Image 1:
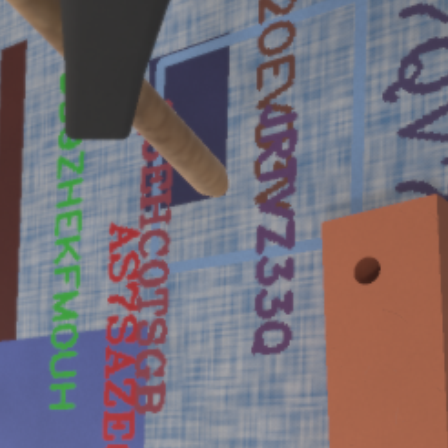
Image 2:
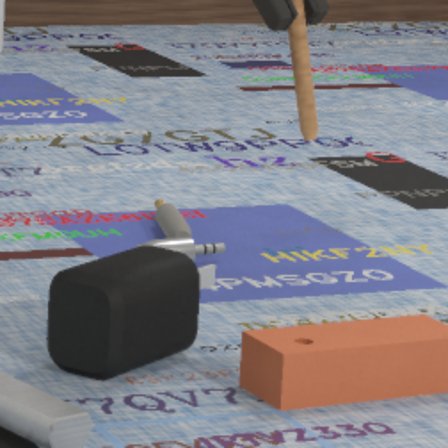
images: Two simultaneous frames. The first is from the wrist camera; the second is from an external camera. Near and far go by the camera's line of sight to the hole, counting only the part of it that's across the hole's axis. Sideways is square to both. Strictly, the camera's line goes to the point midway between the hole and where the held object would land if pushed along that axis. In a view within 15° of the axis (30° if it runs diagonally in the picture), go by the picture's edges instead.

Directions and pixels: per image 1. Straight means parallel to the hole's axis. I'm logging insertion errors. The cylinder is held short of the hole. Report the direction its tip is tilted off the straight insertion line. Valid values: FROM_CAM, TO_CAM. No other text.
FROM_CAM

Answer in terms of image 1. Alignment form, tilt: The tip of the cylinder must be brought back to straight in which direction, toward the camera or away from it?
The tip must be brought back 4° toward the camera.

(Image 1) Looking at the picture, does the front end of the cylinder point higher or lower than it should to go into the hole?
lower

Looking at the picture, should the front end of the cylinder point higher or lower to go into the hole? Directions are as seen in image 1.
higher

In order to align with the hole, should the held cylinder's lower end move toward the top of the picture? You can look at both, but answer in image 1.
no

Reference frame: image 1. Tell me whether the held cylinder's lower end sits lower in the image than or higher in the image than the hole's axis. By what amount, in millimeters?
1.8 mm higher

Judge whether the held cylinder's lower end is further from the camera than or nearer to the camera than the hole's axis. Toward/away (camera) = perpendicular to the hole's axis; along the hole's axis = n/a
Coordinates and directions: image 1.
nearer
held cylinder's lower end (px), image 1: [218, 187]
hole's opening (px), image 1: [366, 270]
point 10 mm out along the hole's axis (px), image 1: [344, 260]
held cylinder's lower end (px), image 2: [310, 139]
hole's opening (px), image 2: [303, 341]
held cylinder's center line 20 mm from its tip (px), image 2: [302, 69]
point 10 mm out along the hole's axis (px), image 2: [306, 307]
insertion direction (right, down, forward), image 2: [-0.05, 0.99, 0.13]
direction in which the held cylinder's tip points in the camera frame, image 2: [0.12, 0.99, 0.04]
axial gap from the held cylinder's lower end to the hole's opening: 58.0 mm
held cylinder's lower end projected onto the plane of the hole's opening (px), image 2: [297, 339]
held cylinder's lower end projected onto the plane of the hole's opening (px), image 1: [375, 264]
